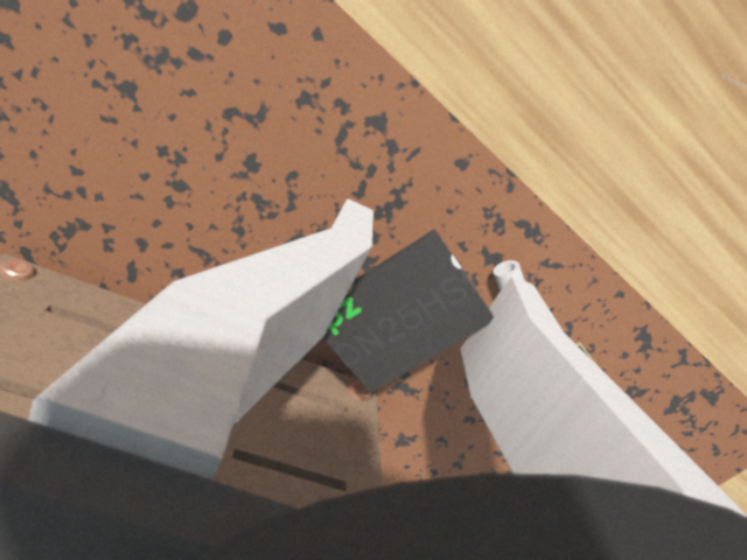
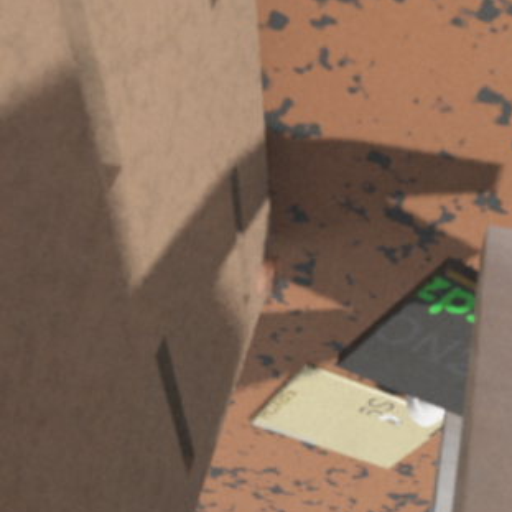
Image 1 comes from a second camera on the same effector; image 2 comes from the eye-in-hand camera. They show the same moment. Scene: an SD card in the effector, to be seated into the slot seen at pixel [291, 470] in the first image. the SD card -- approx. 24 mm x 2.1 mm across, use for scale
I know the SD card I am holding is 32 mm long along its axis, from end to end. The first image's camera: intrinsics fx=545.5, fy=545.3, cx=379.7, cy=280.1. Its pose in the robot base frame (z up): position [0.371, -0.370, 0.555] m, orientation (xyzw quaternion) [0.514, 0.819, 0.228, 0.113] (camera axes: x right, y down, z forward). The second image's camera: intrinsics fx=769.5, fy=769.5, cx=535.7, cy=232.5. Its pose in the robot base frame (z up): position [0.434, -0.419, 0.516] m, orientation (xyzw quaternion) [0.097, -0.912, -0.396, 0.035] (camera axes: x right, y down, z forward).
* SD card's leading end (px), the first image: (338, 353)
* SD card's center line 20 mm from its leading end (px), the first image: (416, 305)
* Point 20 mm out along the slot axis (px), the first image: (331, 401)
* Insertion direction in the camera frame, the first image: [-0.45, 0.79, 0.42]
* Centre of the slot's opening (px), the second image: (177, 412)
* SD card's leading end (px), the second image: (388, 314)
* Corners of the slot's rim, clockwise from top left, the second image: (164, 333), (195, 456), (188, 477), (155, 356)
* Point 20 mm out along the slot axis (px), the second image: (376, 434)
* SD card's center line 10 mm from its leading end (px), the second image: (454, 344)
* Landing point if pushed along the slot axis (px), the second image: (226, 292)
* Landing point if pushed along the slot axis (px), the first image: (303, 414)
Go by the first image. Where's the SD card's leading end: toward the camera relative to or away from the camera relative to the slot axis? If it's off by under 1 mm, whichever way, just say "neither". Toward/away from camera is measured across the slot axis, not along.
Away
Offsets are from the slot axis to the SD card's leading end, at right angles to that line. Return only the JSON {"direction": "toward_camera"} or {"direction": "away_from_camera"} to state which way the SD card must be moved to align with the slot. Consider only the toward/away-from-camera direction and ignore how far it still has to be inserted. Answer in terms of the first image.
{"direction": "toward_camera"}
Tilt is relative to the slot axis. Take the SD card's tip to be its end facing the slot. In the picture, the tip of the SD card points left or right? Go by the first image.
left
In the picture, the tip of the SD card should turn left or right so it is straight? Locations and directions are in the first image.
right
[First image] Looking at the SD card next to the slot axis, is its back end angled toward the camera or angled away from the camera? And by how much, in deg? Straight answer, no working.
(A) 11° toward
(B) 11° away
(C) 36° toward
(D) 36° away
B
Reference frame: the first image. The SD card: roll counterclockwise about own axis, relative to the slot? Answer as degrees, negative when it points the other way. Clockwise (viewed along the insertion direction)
-3
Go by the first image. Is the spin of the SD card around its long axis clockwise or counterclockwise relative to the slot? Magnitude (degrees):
3° clockwise
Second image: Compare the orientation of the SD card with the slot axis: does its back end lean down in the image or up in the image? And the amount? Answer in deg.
14° down
